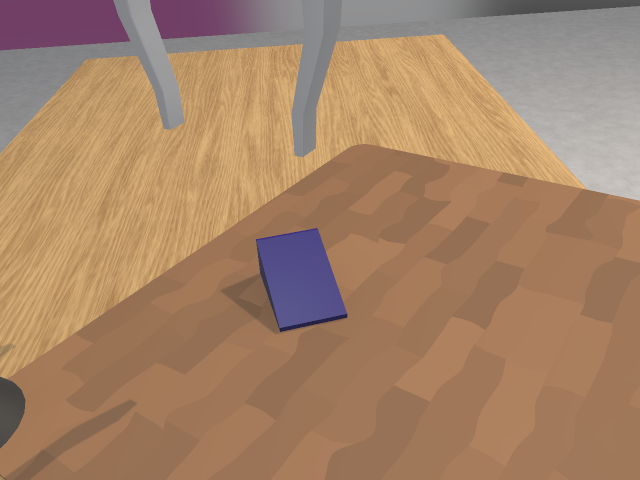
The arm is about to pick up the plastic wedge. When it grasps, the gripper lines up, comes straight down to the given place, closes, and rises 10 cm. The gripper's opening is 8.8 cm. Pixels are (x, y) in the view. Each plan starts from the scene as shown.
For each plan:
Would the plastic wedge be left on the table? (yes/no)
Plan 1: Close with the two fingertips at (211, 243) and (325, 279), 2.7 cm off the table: yes
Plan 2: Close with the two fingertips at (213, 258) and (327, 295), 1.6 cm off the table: yes
